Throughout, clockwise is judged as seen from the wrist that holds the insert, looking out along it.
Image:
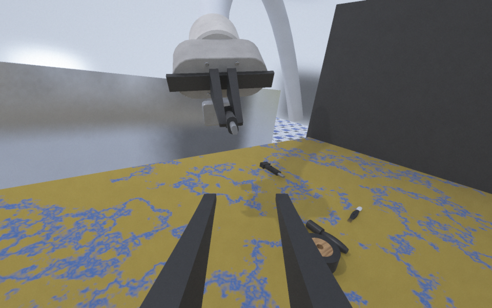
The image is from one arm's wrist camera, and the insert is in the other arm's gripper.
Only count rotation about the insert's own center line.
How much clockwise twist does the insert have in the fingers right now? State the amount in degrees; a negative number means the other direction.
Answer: 6.3
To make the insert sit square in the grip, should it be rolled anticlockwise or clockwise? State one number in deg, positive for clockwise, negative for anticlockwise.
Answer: -6.3
